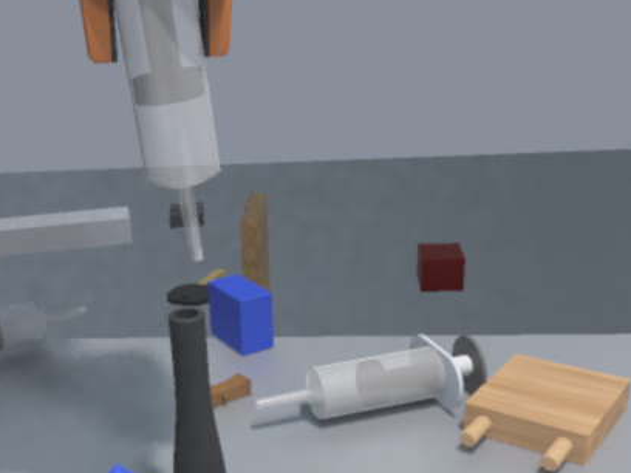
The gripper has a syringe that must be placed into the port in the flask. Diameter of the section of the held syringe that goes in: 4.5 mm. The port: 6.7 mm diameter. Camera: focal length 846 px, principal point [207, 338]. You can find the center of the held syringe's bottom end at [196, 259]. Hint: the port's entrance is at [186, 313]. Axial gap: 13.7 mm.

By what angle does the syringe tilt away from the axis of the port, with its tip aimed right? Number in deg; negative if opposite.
5
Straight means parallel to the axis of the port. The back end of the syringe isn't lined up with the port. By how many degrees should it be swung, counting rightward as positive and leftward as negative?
+5°
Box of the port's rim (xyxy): [174, 309, 198, 318]
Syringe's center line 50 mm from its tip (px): [166, 75]
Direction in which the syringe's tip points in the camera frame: [0.15, 0.89, 0.42]
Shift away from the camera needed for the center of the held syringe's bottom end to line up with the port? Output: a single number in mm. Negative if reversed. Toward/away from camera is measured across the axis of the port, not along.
-6.0
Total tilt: 5 deg
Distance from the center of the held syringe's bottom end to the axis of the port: 7.3 mm
